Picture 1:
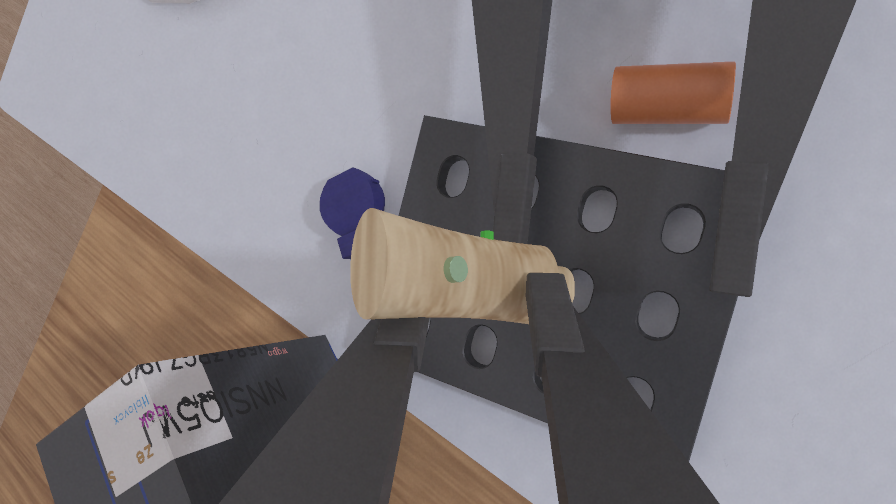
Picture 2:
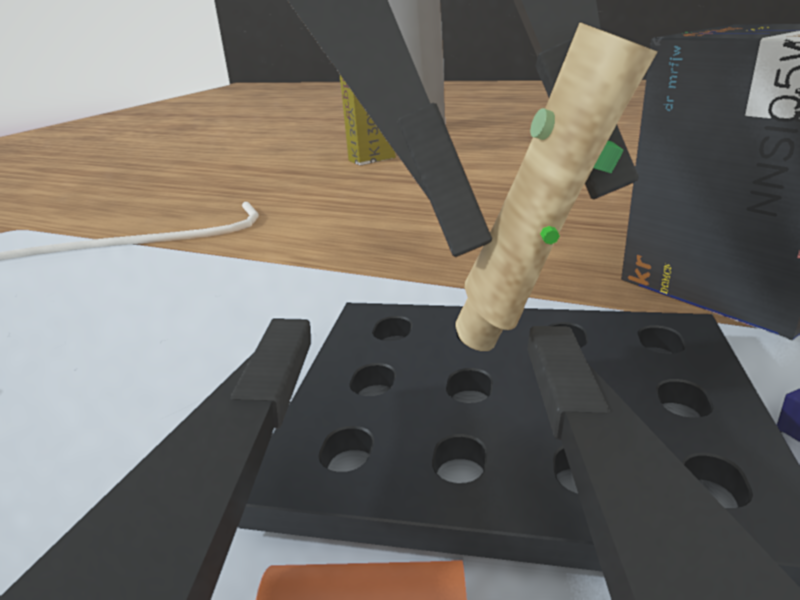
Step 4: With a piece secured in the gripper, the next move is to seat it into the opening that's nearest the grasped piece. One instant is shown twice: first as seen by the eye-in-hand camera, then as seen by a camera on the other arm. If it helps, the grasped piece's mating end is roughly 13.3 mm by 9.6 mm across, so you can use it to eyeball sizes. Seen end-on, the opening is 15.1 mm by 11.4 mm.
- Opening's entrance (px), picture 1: (574, 291)
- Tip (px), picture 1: (561, 288)
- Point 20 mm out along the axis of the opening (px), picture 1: (562, 293)
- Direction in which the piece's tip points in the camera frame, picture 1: [0.69, 0.12, 0.71]
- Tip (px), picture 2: (474, 335)
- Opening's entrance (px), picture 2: (469, 384)
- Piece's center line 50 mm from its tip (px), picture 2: (562, 151)
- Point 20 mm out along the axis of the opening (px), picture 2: (469, 320)
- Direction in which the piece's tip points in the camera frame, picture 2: [-0.31, 0.82, 0.49]
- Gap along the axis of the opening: 16.2 mm
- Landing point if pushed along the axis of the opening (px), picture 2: (474, 387)
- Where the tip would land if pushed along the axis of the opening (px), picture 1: (571, 287)
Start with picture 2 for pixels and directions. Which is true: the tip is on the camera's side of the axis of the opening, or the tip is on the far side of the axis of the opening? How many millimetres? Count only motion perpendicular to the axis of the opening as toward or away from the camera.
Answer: Camera's side, 1.2 mm
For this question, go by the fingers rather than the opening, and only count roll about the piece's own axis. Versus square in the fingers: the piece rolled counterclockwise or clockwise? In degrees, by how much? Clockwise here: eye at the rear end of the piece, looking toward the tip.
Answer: Counterclockwise, 2°
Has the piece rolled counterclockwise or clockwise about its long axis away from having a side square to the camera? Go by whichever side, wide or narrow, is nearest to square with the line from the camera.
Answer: Counterclockwise
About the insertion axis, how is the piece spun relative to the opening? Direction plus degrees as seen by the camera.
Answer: CCW 19°
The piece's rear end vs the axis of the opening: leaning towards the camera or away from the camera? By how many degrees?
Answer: Towards, 1°
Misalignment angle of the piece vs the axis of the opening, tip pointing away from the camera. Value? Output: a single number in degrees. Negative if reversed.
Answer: 1
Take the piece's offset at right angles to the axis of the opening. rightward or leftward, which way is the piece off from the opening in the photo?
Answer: rightward
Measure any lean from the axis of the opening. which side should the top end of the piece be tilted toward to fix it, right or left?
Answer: left
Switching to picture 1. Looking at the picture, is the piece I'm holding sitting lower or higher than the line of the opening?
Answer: higher
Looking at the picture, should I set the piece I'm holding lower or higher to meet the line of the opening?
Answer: lower
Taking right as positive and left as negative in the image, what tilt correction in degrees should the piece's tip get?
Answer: -21°
